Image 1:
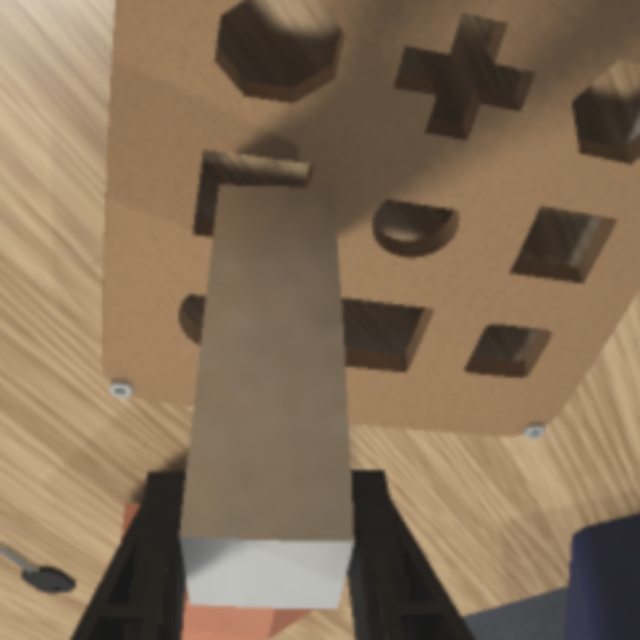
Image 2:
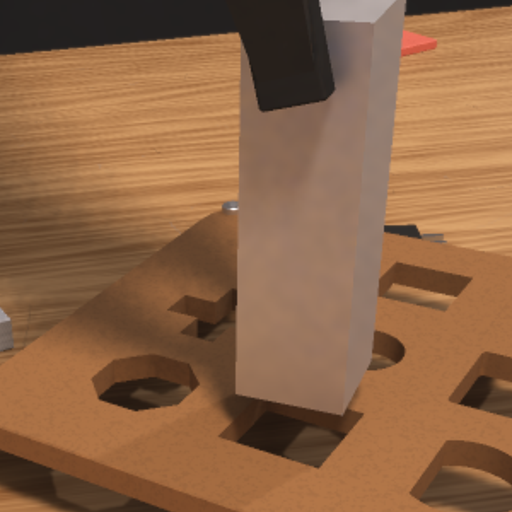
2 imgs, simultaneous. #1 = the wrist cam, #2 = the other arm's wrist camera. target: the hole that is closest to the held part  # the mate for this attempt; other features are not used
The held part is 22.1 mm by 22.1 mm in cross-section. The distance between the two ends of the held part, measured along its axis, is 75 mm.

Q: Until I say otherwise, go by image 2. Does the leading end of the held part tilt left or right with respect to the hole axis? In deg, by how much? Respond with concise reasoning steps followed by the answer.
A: Leading end at (304, 377)
50 mm back along its center line: (317, 143)
If it were straight, that would be at (317, 142)
The difference has a component of 0.0 px left
At about 5.63 px/mm, that's 0.0 / 5.63 = 0.0 mm
Its back end leans asin(0.0 / 50) = 0° that way
Final answer: 0°

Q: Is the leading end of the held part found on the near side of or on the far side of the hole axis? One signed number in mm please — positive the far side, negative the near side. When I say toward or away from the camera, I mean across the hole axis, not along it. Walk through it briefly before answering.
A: Image 2: leading end at (304, 377), hole at (291, 425)
Image 1: leading end at (275, 230), hole at (250, 201)
Let g be the gap along the axis, d the offset away from image 2's camera, and s the offset to the right in image 2
s ≈ 2.1 mm
In image 2 it looks 10.0 mm out along the axis: 0.83 g + 0.56 d = 10.0
In image 1 it looks 5.3 mm across the axis (right is positive): 0.95 d + 0.31 s = 5.3
Solving: g = 8.7 mm, d = 4.9 mm
Final answer: 4.9

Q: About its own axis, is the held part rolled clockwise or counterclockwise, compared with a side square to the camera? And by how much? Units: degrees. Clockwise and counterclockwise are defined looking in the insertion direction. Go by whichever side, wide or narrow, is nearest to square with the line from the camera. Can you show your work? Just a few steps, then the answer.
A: Across its leading end, its midline runs from (253, 367) to (357, 387)
Square to the camera, that would run from (250, 374) to (359, 379)
So it's rolled about 15° clockwise
Final answer: Clockwise, 15°

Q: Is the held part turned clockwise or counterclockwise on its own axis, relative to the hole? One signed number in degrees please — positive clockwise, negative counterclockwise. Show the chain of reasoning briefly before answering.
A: Across its leading end, its midline runs from (253, 367) to (357, 387)
Matched to the hole, that would run from (256, 363) to (354, 391)
So it's rolled about 8° counterclockwise
Final answer: -8

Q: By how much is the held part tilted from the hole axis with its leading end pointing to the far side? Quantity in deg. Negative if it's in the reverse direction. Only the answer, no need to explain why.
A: 1

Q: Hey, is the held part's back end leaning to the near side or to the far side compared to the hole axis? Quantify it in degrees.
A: Near side, 1°
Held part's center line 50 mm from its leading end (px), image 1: (269, 434)
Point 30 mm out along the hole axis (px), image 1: (245, 301)
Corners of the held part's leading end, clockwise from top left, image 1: (219, 185), (333, 188), (326, 272), (221, 269)
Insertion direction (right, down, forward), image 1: [0.04, -0.67, 0.74]
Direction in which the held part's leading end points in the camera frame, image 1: [0.05, -0.67, 0.74]
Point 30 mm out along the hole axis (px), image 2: (298, 296)
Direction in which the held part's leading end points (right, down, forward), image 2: [0.07, 0.82, 0.57]
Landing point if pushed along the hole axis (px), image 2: (302, 412)
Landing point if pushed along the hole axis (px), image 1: (275, 204)
